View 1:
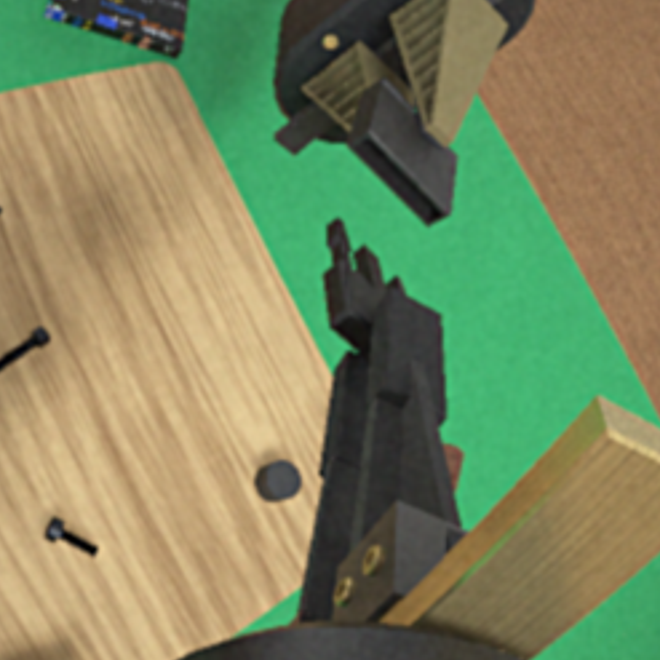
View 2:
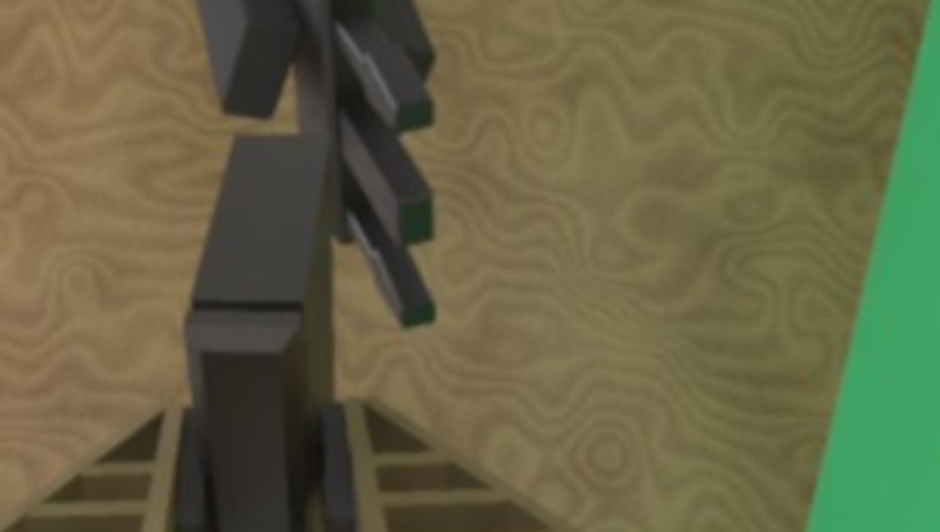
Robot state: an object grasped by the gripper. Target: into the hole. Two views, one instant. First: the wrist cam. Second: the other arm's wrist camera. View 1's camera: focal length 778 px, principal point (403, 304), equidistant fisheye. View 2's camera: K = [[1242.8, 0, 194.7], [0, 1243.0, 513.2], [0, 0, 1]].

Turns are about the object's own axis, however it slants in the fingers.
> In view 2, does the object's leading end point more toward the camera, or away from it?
toward
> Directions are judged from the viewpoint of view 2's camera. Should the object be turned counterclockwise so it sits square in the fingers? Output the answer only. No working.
no
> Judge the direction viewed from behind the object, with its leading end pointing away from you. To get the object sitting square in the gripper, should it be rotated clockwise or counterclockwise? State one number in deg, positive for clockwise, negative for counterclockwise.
-21
